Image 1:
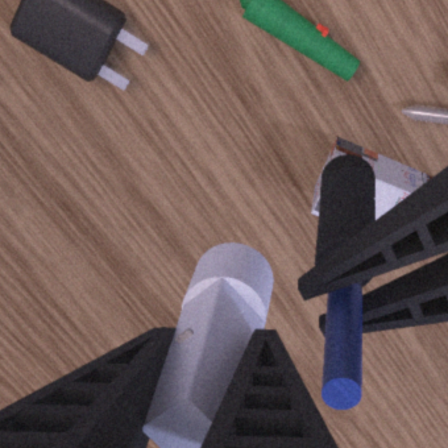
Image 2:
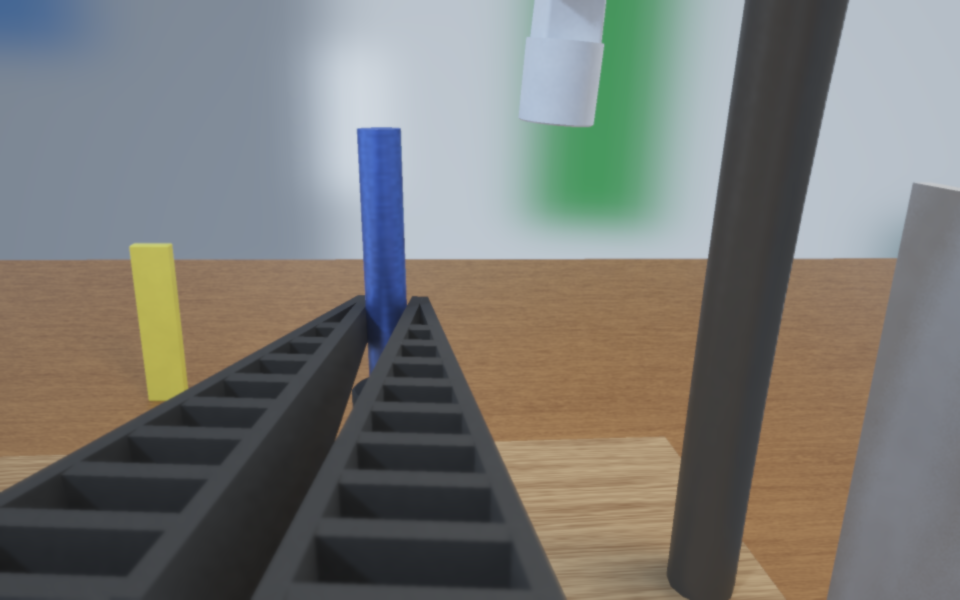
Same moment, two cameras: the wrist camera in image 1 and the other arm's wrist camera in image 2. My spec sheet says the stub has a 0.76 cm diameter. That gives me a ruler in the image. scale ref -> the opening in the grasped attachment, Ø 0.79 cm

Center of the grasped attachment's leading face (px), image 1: (234, 278)
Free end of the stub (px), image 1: (341, 394)
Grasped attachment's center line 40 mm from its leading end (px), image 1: (196, 407)
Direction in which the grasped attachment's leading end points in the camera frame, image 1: [0.02, -0.49, 0.87]
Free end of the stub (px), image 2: (378, 128)
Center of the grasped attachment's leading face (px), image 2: (555, 122)
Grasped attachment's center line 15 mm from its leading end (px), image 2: (566, 32)
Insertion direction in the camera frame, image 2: [0.00, 0.95, 0.30]
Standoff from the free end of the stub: 0.7 mm
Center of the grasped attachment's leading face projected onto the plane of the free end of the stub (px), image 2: (555, 126)
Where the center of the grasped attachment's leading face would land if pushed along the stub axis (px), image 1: (235, 275)
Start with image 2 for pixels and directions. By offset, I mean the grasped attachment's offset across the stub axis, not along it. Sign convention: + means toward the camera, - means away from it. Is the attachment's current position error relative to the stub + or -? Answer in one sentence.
The error is -.
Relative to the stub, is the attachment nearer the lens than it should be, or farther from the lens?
Farther
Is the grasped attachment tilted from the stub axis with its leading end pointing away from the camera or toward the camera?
Away
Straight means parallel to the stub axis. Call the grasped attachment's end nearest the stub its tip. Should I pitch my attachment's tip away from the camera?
No.
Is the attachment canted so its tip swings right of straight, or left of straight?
Left
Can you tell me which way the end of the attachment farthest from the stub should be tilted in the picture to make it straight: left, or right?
Left
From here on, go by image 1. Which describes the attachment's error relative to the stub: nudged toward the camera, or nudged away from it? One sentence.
It's nudged toward the camera.
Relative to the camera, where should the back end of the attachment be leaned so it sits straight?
Away from the camera
